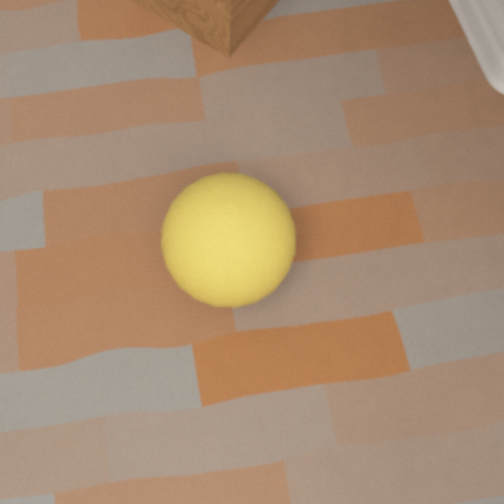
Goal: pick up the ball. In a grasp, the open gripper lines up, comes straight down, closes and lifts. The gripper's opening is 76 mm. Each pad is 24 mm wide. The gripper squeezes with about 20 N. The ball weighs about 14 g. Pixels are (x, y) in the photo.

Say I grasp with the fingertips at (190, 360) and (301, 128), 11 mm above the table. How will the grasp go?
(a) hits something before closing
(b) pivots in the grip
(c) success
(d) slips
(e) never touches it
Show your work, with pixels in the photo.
Way in: clear.
The fingers overlap it by 24 mm from their tips.
Width at the pads: 34 mm
Once gripped, the pads press on it head-on.
Weight: about 14 g
Center of mass: (228, 240), 4 mm horizontally from the middle of where it's gripped
The pads can hold that.
Answer: c
